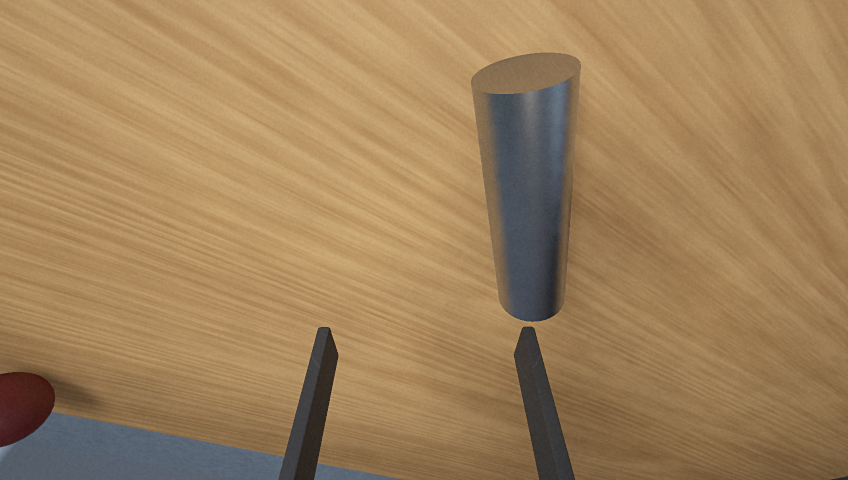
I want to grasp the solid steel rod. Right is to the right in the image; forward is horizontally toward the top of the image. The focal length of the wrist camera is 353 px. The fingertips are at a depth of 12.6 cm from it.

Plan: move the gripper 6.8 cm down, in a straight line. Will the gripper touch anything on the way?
Yes.
